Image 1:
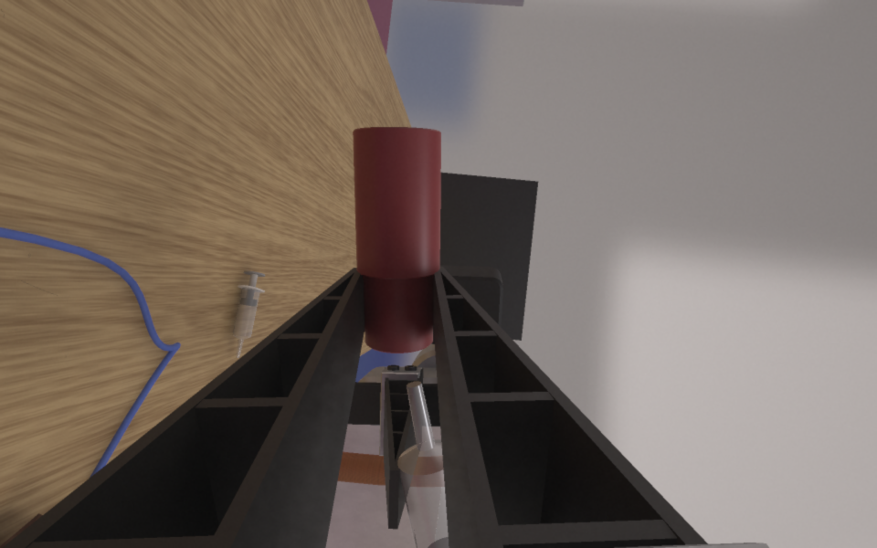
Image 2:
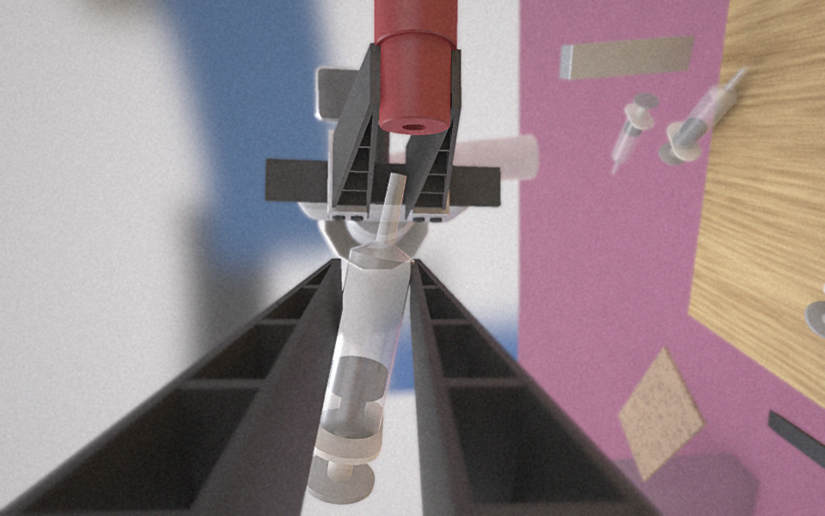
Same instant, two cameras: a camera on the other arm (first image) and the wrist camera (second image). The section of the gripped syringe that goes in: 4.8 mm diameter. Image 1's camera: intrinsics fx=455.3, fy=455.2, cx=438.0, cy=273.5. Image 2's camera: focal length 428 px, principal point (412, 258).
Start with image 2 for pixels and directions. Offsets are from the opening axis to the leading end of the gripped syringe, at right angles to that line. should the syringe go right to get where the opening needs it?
yes

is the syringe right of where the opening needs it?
no

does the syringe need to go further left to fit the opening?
no

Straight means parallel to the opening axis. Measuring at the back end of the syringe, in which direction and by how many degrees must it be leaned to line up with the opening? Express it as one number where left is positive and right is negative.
-11.1°

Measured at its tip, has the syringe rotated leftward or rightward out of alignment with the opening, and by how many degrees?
Rightward, 11.1°

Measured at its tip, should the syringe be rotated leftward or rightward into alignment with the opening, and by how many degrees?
Leftward, 11.1°

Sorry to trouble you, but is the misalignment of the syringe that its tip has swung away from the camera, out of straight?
No

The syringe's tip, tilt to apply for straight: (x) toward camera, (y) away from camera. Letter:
y
